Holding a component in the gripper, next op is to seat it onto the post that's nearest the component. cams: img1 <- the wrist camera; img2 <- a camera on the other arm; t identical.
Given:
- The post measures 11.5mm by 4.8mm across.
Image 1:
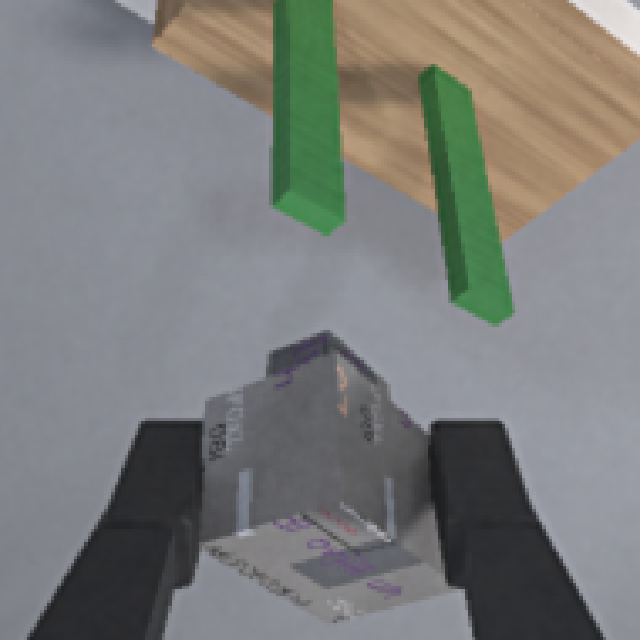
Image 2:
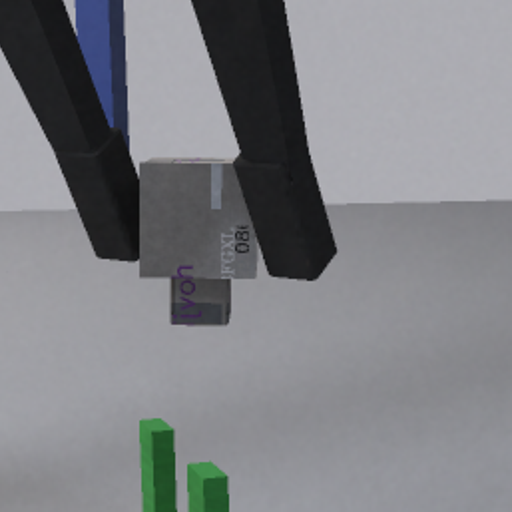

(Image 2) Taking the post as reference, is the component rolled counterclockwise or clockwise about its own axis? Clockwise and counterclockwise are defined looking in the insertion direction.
clockwise

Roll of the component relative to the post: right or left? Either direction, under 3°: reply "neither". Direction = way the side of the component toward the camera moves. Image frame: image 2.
left

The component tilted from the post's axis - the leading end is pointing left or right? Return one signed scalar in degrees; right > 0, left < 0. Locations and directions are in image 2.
-2

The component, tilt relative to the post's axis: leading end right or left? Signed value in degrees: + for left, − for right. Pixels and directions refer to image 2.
2

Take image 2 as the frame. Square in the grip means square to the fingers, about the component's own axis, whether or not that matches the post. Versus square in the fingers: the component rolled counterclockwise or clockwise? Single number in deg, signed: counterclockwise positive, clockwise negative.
32

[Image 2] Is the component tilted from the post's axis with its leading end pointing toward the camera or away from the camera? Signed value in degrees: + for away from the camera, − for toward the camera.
-1

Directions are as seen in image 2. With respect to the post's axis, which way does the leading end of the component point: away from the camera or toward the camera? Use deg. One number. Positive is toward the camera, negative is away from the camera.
1

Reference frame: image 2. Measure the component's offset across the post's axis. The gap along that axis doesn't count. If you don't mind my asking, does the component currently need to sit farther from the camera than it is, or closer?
closer

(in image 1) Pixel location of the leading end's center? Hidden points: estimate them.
(329, 369)

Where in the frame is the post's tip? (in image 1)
(309, 213)

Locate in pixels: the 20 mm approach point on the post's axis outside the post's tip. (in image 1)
(311, 310)

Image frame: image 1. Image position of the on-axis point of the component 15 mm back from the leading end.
(331, 463)

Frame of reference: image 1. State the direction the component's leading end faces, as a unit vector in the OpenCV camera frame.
[-0.02, -0.73, 0.68]

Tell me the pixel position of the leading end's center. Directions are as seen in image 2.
(201, 319)

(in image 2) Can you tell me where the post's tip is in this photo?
(207, 470)

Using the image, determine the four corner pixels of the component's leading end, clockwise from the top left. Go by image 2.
(176, 312), (231, 313), (228, 325), (170, 325)

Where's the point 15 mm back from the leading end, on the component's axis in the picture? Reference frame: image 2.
(201, 239)

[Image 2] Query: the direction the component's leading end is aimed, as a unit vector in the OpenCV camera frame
[-0.01, 0.98, 0.18]

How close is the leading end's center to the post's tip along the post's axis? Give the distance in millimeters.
28 mm

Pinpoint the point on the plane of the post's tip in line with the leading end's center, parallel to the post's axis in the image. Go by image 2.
(206, 464)

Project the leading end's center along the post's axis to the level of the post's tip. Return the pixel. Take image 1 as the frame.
(324, 227)
